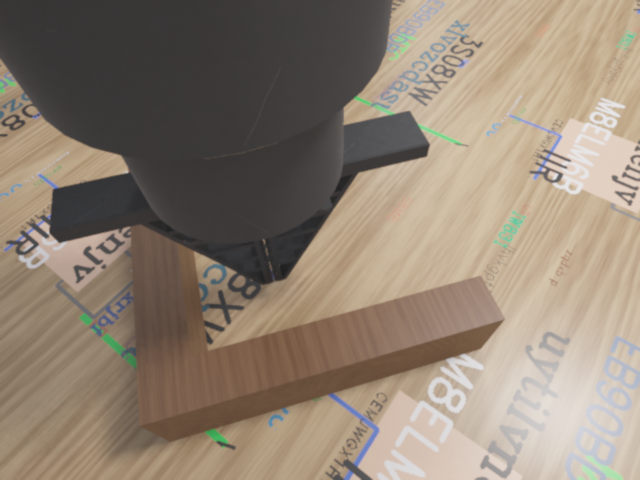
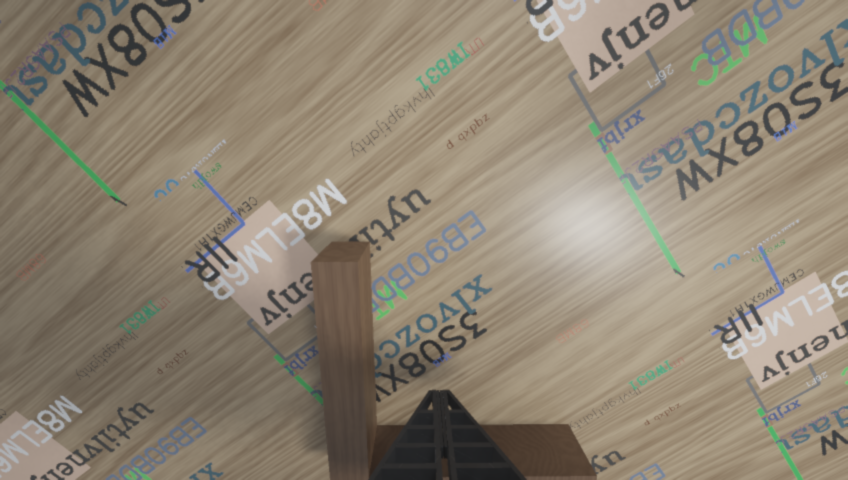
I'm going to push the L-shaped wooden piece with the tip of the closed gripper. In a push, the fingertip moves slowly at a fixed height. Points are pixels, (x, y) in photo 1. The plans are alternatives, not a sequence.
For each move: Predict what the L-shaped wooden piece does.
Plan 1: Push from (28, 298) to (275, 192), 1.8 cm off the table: It slides, and turns clockwise by about 40° (seen from above).
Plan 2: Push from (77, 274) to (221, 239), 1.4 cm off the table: It slides, and turns clockwise by about 25° (seen from above).
